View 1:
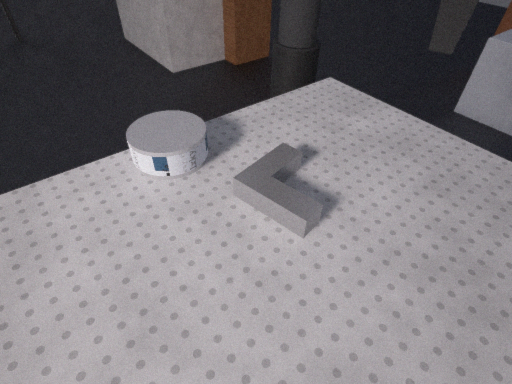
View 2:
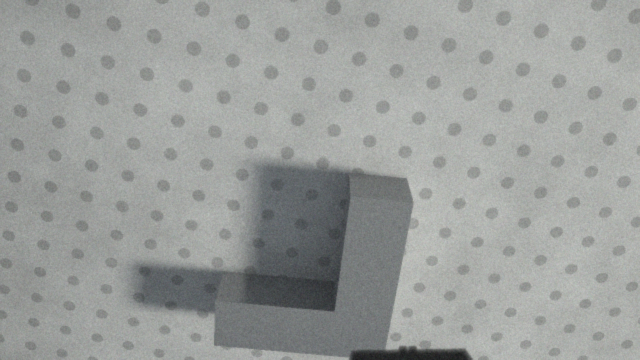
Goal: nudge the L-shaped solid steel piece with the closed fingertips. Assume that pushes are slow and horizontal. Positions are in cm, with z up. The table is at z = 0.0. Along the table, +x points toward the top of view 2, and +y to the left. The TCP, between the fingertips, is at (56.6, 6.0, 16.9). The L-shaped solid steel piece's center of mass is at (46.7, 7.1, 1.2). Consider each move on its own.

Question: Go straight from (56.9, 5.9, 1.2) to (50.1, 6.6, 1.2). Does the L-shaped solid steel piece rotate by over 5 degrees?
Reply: No

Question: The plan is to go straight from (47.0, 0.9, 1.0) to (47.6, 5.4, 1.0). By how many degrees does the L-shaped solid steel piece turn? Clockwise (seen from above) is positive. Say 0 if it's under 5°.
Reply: -11

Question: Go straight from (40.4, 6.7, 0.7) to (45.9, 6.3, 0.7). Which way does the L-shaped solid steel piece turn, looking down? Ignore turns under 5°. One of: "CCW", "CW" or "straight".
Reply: CCW

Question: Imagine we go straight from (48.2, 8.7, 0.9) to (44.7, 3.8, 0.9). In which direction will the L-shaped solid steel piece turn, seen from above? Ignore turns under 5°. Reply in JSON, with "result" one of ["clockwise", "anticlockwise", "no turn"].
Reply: {"result": "clockwise"}

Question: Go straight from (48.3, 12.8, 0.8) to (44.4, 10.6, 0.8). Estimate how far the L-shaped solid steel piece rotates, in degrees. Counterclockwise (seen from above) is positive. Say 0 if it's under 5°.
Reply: 28

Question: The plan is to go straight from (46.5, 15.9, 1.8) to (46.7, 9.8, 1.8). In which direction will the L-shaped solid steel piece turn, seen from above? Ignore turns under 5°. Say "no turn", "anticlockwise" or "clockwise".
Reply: no turn

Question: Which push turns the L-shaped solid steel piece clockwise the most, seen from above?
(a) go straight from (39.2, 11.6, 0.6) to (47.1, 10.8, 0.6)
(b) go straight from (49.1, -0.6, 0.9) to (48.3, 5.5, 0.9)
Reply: (a)
